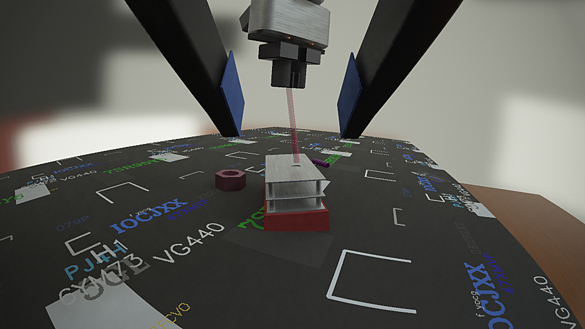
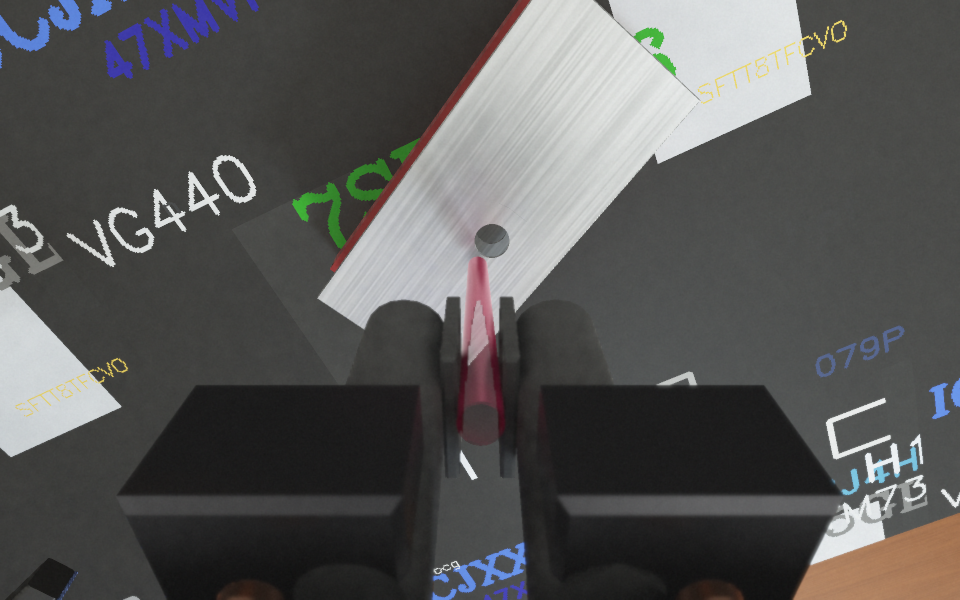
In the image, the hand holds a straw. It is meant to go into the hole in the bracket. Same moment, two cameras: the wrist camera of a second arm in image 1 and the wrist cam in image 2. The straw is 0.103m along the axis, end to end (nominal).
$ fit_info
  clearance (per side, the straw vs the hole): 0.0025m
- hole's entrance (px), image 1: (295, 166)
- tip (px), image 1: (296, 162)
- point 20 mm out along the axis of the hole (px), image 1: (295, 148)
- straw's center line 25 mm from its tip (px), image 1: (294, 139)
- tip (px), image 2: (477, 266)
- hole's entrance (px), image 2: (492, 241)
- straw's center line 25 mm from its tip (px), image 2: (478, 284)
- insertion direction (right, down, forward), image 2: [0.00, -0.37, 0.93]
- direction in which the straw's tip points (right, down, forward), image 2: [-0.01, -0.25, 0.97]
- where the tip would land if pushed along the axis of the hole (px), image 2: (477, 260)
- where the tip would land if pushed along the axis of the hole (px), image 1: (296, 167)
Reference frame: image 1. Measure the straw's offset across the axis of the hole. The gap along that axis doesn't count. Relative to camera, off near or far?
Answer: Near
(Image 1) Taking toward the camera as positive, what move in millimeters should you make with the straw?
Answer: -8 mm
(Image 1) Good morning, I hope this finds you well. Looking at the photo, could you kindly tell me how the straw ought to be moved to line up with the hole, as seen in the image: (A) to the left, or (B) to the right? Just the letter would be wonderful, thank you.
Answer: A
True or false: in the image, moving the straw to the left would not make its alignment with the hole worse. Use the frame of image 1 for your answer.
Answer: True
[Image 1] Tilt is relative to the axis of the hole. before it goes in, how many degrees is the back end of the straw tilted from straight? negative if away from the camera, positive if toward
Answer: -5°
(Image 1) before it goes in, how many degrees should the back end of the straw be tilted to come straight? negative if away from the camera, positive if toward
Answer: +5°
